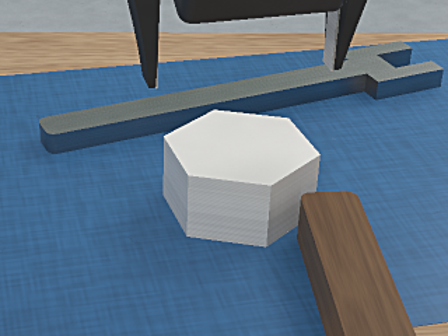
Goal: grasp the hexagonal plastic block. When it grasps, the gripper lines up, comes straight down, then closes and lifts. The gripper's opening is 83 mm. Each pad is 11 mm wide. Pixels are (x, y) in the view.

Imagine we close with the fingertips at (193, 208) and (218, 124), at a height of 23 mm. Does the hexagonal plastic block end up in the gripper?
Yes
